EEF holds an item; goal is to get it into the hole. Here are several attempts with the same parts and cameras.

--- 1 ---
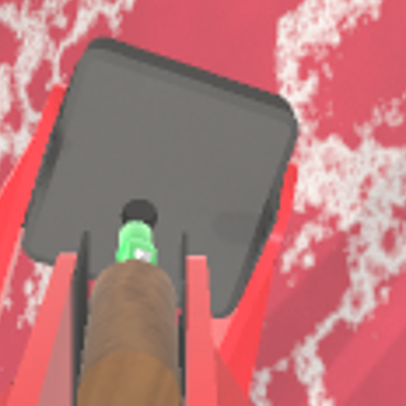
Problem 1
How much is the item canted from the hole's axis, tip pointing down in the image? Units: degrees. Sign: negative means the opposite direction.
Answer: -1

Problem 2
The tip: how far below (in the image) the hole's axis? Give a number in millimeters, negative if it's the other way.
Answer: -0.1

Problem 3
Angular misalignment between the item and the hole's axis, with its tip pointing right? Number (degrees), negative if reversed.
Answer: -1

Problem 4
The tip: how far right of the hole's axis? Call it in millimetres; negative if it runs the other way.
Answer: 0.0

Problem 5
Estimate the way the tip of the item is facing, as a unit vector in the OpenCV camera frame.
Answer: [-0.05, -0.27, 0.96]

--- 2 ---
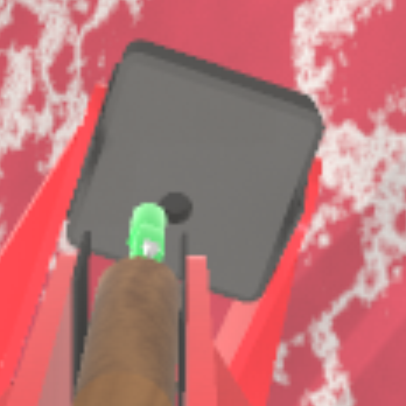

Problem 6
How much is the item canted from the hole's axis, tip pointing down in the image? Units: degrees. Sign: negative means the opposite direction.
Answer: -4

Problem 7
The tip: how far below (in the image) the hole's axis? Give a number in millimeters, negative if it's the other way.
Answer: -6.5

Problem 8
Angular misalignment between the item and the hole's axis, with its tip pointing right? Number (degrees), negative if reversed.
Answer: 1

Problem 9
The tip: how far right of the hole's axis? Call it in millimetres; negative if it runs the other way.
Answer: -3.5

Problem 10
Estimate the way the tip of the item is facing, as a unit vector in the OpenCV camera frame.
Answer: [0.00, -0.35, 0.94]

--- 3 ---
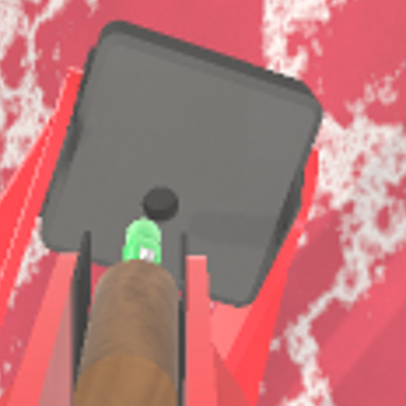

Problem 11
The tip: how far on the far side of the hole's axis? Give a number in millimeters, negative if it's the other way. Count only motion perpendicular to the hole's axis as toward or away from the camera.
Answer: 2.0

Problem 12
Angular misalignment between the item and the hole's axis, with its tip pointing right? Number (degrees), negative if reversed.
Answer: 3

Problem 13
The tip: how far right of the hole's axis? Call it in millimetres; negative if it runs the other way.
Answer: -2.9

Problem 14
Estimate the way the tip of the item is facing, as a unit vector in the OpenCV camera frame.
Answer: [-0.02, -0.28, 0.96]

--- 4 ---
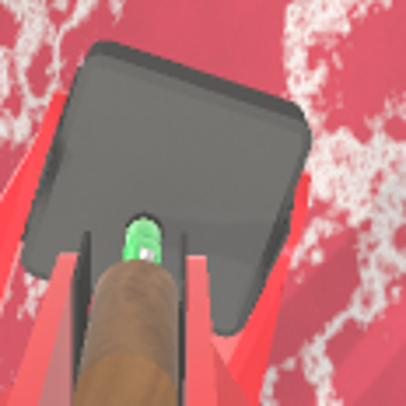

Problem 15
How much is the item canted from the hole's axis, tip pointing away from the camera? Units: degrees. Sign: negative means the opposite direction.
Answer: 0

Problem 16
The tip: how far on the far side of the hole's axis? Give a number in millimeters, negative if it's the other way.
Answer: 0.0

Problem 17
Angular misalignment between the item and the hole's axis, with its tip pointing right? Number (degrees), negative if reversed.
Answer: 0

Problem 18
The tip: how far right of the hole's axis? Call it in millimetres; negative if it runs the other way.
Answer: 0.0

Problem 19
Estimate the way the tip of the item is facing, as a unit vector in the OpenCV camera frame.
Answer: [-0.02, -0.28, 0.96]

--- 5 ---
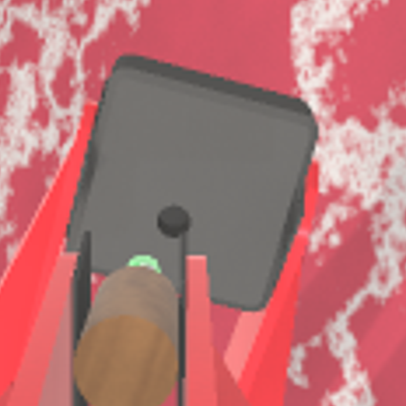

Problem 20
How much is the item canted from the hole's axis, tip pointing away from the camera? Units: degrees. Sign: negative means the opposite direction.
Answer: 9

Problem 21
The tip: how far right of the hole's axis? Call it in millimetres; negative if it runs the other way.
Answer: -4.2

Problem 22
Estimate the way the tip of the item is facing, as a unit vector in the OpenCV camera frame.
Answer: [-0.03, -0.13, 0.99]

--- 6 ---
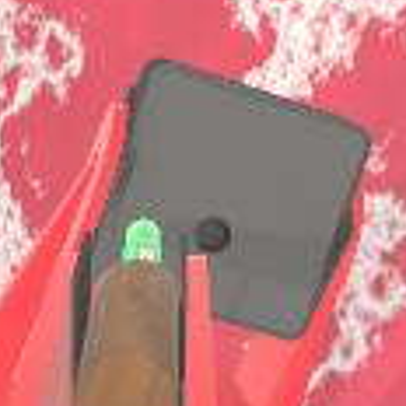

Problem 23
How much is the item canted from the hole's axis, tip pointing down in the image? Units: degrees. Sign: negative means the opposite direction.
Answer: -6

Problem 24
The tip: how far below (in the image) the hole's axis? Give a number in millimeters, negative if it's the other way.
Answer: -1.1

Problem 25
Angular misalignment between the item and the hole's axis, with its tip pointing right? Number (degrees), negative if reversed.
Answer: 7

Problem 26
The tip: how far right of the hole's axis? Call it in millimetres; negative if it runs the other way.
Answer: -10.9

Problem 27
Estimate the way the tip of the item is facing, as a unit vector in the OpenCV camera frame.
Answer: [-0.02, -0.28, 0.96]
